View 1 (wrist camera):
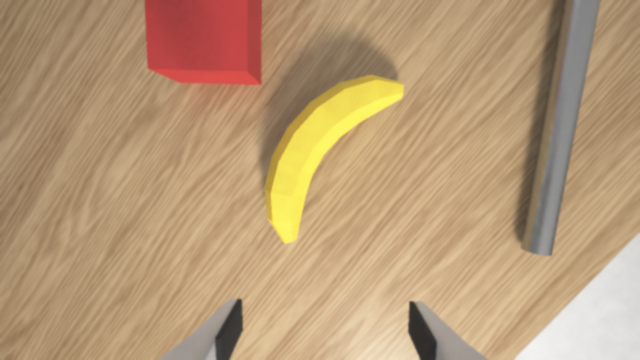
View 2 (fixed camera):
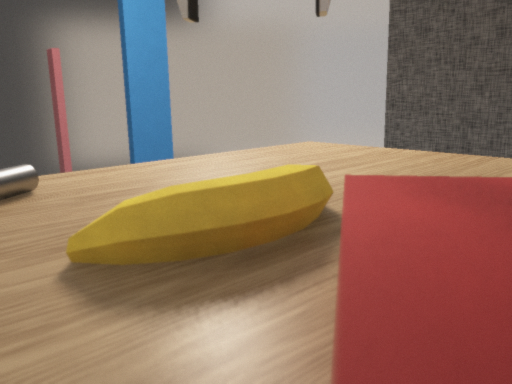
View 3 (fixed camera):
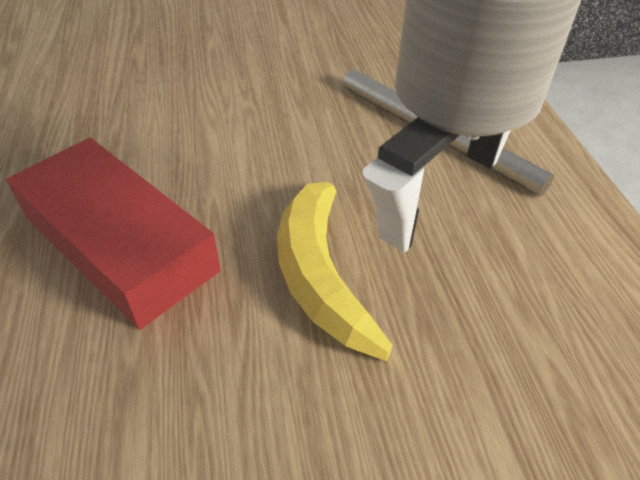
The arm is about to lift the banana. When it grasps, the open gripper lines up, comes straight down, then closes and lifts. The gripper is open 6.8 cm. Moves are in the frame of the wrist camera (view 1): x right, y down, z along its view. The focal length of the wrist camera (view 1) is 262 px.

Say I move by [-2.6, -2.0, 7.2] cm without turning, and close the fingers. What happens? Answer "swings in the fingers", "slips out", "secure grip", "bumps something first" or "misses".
misses

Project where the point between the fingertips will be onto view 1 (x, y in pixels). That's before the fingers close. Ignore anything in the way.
[284, 232]

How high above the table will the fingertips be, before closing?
3.0 cm

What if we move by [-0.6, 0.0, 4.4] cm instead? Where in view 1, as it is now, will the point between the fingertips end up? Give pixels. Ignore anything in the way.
[312, 275]

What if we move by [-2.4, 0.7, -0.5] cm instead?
[264, 340]

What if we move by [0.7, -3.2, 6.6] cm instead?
[334, 215]
